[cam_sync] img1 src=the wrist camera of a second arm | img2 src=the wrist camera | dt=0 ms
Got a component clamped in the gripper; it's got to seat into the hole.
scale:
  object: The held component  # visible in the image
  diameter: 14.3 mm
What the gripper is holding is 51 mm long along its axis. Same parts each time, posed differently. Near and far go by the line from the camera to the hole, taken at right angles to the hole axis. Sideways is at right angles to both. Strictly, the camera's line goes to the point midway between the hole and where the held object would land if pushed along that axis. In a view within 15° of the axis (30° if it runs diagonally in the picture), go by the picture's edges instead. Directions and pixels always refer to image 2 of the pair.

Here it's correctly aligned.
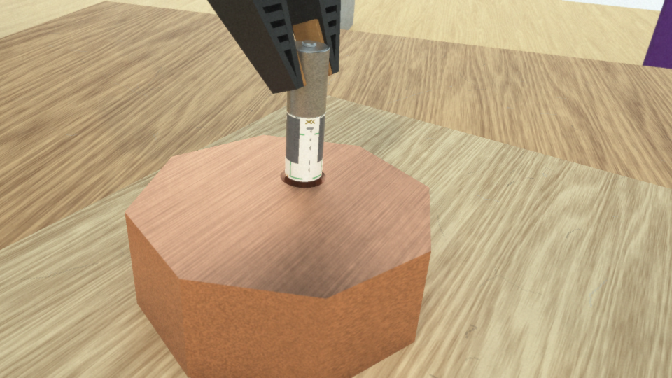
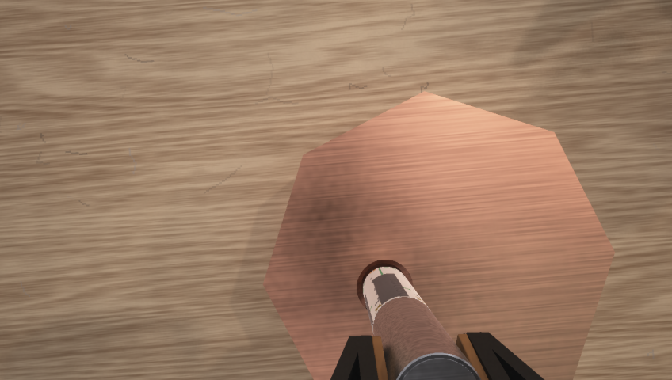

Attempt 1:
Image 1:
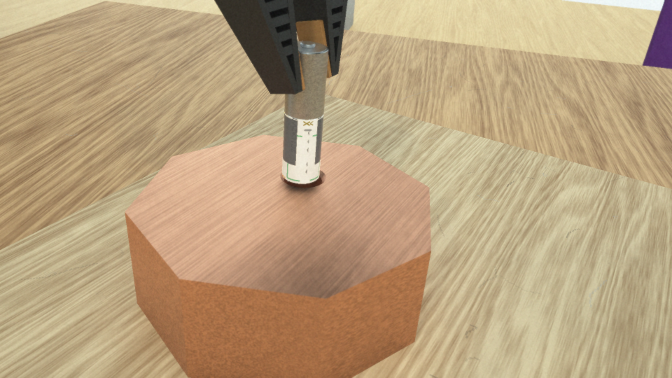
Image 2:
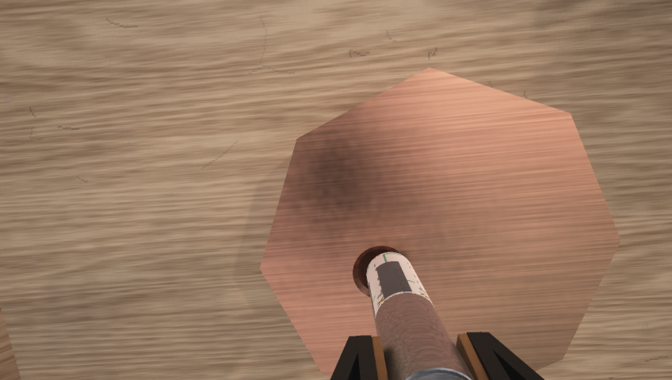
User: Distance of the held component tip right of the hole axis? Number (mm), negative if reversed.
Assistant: 2.5
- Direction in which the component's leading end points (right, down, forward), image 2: [0.02, -0.15, 0.99]

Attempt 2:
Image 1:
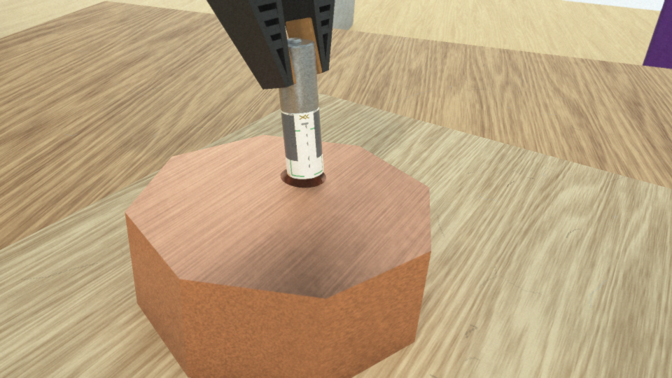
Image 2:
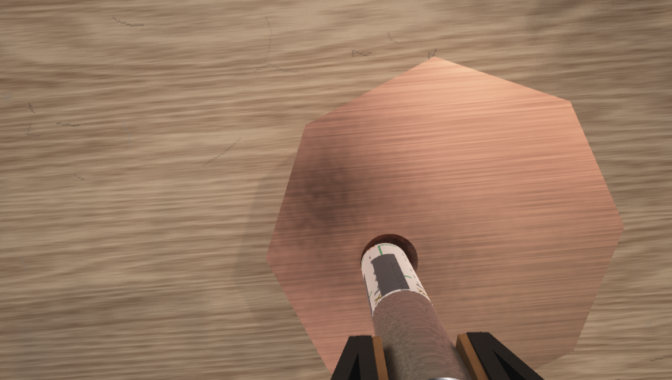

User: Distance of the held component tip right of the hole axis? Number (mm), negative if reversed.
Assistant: -1.7
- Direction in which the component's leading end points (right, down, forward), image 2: [-0.02, -0.24, 0.97]
